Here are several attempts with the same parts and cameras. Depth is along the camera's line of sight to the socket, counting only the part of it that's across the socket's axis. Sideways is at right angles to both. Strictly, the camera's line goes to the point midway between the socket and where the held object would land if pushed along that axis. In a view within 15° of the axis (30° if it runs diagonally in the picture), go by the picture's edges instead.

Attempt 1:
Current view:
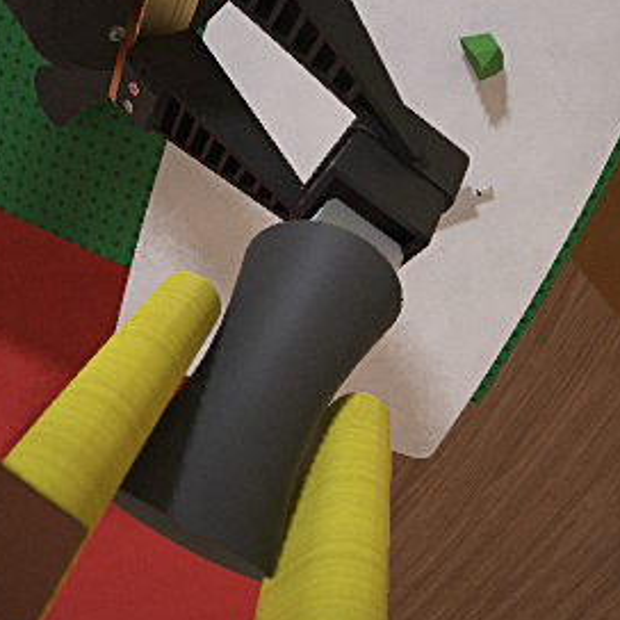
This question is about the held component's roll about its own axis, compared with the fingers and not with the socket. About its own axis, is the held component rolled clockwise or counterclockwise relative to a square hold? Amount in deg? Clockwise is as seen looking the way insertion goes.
0°
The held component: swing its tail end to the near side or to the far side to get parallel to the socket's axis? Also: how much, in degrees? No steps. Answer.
0°
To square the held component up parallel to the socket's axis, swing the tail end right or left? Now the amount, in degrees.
0°
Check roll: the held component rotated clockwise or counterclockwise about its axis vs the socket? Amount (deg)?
0°
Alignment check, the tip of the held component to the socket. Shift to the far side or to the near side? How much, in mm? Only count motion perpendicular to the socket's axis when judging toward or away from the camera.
0.0 mm
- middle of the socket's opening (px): (344, 242)

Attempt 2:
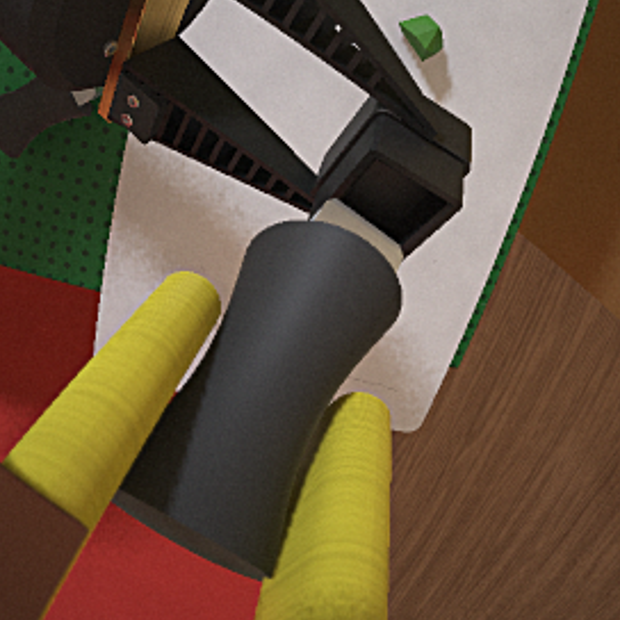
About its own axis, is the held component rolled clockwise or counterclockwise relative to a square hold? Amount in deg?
counterclockwise, 1°
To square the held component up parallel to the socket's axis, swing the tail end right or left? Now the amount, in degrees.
right, 11°
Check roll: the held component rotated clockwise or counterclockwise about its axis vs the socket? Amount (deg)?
counterclockwise, 1°
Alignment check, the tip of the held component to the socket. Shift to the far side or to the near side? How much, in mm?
far side, 2.3 mm
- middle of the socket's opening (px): (379, 218)

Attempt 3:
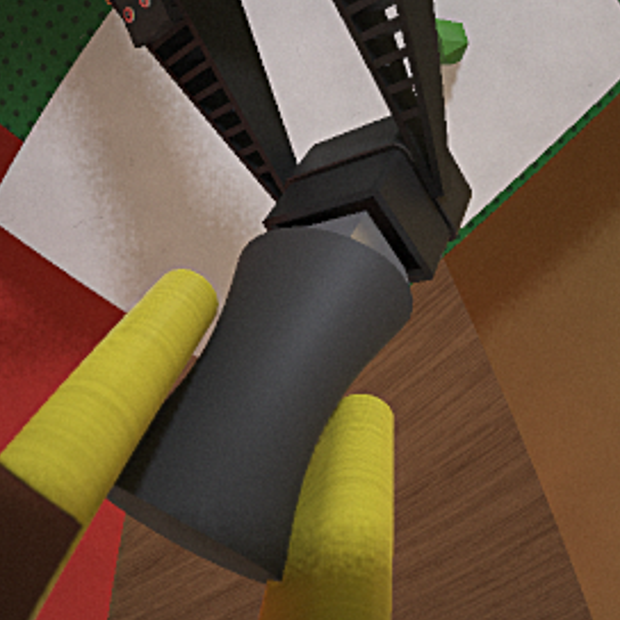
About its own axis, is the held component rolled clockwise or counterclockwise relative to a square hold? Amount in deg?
clockwise, 24°
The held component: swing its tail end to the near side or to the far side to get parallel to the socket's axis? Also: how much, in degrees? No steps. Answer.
far side, 1°
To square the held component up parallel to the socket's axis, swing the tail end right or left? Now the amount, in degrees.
0°
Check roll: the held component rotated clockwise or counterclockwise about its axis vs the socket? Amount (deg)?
0°
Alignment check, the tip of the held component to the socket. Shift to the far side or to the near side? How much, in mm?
near side, 0.3 mm
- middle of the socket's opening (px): (344, 249)

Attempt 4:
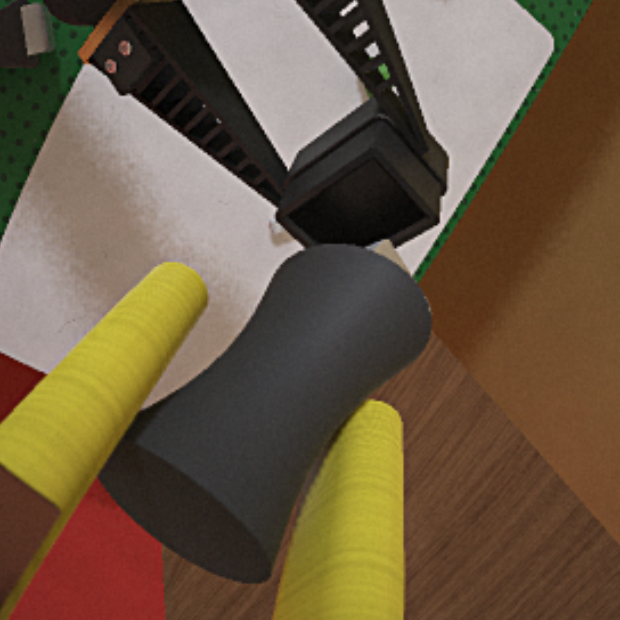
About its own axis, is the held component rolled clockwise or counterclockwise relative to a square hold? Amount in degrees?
clockwise, 16°
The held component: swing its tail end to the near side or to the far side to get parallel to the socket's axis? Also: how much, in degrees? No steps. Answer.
far side, 4°
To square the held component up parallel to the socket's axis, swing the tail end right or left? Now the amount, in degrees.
right, 19°
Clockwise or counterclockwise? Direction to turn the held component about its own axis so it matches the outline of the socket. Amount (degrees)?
counterclockwise, 1°
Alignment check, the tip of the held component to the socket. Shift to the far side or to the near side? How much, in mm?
near side, 5.9 mm
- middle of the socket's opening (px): (354, 219)

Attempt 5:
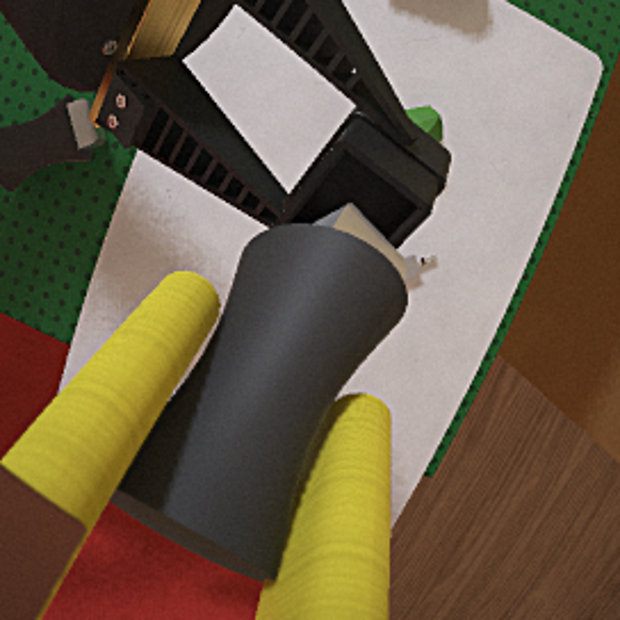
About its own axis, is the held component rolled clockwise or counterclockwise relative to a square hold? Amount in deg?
clockwise, 13°
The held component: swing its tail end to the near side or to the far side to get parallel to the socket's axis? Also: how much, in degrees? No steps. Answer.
near side, 15°
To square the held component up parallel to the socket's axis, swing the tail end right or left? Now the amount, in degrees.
right, 2°
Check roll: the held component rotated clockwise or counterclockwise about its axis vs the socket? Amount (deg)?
clockwise, 13°
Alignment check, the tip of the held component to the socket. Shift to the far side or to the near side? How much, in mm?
near side, 1.7 mm
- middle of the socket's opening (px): (344, 224)
